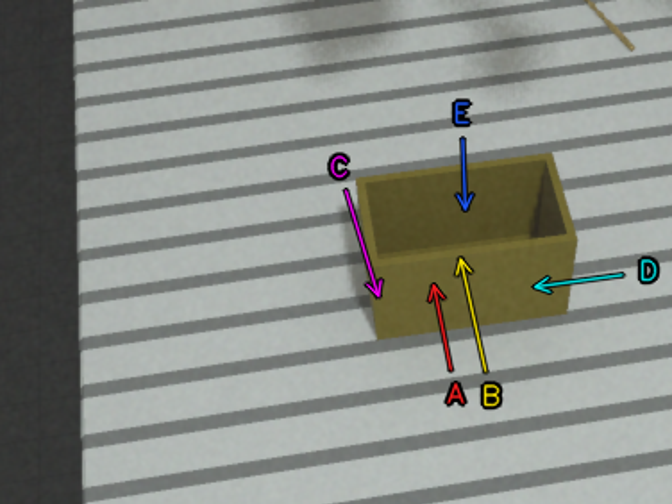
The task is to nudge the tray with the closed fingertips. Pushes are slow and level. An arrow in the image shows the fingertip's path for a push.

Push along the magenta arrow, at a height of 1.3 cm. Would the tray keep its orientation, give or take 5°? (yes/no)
no
